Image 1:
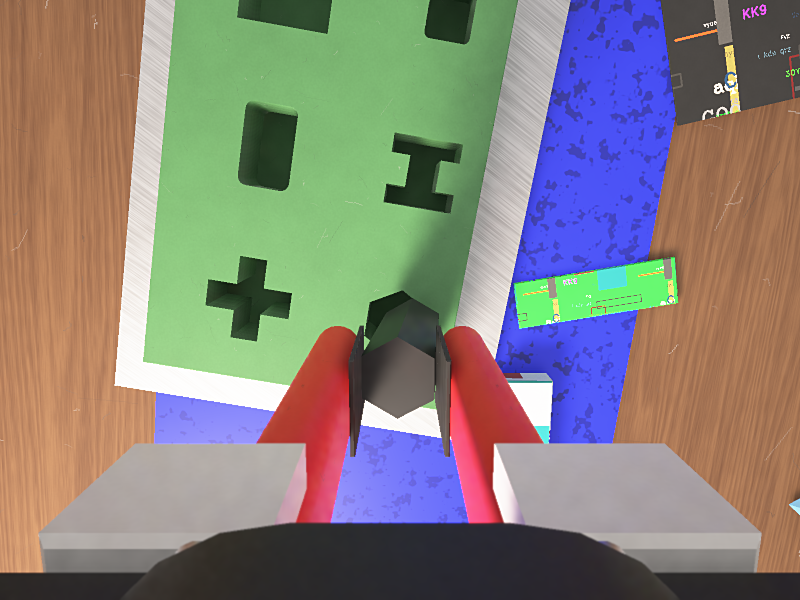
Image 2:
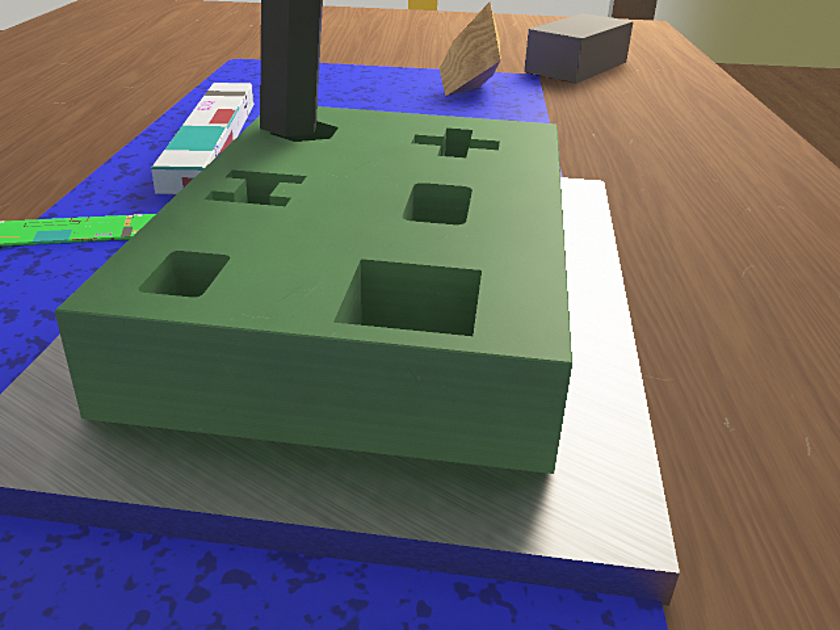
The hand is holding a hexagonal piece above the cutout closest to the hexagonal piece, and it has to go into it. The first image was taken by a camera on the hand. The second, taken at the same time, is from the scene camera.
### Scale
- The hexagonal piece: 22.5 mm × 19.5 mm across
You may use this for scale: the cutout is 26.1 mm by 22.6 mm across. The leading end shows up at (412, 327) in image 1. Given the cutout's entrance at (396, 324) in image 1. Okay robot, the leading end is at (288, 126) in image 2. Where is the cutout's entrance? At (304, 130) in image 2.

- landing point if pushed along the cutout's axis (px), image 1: (412, 327)
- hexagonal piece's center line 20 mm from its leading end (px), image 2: (290, 71)
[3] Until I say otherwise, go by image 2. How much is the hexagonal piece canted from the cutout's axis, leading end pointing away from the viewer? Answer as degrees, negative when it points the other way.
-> 1
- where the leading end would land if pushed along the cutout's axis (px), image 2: (288, 129)
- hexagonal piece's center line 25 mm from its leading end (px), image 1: (407, 344)
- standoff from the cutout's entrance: 1.1 mm
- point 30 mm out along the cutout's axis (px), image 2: (300, 45)
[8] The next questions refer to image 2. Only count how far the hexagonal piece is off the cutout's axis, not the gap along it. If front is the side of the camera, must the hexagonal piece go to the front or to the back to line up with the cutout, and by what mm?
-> To the front, 1.8 mm.
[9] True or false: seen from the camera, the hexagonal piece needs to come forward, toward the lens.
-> True
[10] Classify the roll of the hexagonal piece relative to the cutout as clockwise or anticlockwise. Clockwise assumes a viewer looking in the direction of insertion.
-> anticlockwise
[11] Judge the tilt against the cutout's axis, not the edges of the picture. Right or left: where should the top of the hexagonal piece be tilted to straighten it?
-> left
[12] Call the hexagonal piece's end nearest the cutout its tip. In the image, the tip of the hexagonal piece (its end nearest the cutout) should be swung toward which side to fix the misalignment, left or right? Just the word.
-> right
